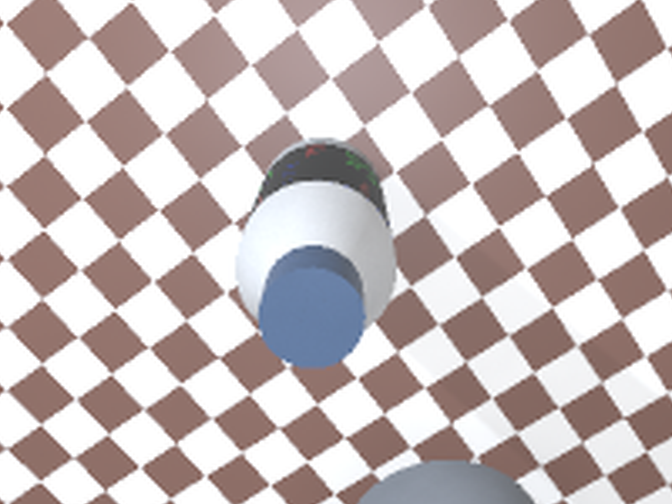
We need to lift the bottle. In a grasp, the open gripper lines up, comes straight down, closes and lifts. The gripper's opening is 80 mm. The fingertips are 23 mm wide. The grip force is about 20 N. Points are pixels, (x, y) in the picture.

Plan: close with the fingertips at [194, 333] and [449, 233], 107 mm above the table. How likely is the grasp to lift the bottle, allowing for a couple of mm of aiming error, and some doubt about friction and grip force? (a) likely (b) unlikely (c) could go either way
a
